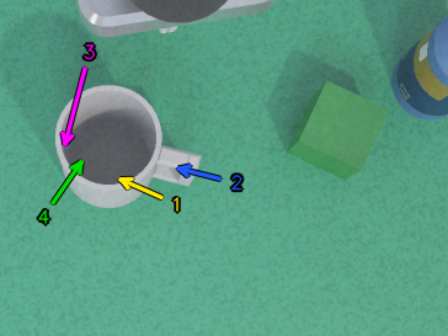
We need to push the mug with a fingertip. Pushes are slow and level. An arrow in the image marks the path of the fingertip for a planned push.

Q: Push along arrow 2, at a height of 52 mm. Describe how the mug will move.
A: It slides along with almost no turn.

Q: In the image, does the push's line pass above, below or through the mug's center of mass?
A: Through it

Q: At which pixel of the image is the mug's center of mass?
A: (117, 154)

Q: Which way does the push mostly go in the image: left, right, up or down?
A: left

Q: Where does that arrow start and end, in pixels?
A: From (219, 178) to (179, 168)
